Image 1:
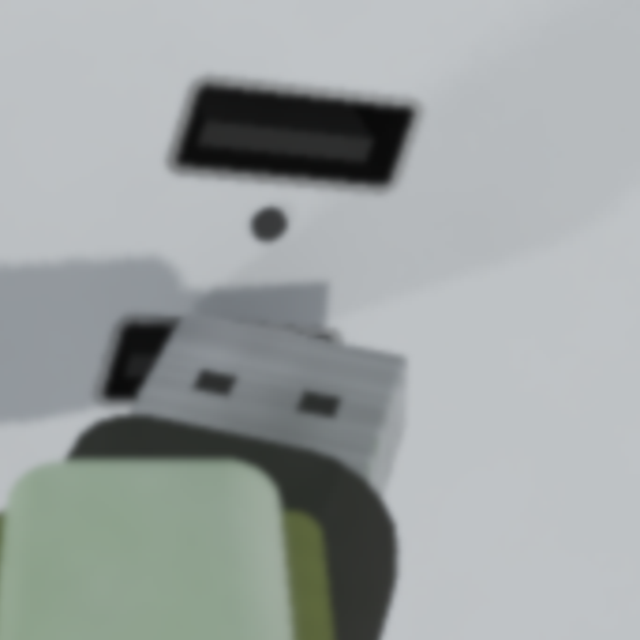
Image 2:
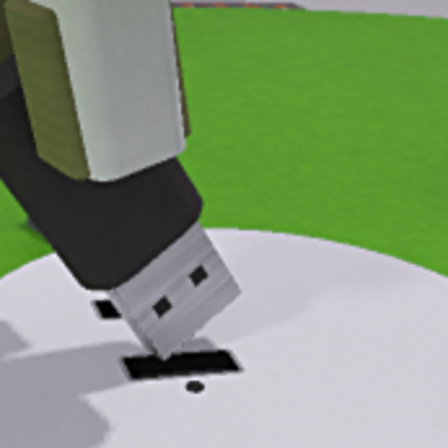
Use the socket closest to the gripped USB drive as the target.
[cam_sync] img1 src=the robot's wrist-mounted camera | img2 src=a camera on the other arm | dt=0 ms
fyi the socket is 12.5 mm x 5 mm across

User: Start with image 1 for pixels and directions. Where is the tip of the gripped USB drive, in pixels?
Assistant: [293, 369]
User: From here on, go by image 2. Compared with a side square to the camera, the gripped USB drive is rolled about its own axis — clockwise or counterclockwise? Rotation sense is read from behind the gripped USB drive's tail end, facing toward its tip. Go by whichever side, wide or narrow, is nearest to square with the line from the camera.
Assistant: counterclockwise
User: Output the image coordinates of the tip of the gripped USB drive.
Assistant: [194, 321]
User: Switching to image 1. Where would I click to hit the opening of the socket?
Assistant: [219, 366]
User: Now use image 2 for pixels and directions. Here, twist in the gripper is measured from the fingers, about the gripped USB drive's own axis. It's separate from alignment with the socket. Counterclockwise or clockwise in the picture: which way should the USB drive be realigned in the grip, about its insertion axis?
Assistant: clockwise
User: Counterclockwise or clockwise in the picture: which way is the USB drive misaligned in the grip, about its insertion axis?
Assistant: counterclockwise
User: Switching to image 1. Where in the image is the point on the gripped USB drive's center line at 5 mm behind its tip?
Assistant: [268, 426]
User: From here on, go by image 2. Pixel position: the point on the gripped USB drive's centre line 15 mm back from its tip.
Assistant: [128, 222]
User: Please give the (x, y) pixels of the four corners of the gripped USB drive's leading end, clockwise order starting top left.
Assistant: [145, 349], [222, 282], [243, 293], [164, 362]
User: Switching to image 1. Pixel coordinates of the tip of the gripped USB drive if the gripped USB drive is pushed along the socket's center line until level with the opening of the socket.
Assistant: [271, 322]
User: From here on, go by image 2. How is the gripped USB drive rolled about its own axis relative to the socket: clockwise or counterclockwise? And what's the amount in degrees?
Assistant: counterclockwise, 15.6 degrees
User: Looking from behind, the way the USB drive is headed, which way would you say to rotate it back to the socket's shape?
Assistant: Clockwise.
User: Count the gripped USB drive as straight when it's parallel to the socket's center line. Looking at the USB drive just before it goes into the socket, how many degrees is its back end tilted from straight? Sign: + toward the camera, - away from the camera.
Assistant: +12.9°
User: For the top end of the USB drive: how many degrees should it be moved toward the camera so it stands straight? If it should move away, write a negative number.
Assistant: -12.9°
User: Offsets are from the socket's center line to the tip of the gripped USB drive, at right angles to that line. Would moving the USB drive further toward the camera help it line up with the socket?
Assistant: Yes
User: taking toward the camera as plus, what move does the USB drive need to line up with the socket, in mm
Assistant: +3.6 mm
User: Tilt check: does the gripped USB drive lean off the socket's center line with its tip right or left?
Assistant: right
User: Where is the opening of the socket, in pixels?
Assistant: [181, 364]
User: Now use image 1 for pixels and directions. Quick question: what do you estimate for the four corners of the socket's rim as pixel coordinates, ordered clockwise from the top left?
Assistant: [123, 321], [336, 335], [310, 410], [99, 398]
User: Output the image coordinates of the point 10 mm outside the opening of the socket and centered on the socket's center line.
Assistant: [276, 508]
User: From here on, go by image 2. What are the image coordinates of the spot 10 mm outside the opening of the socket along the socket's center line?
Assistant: [187, 283]
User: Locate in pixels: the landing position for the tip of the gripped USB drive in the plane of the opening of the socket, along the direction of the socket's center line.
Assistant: [191, 349]
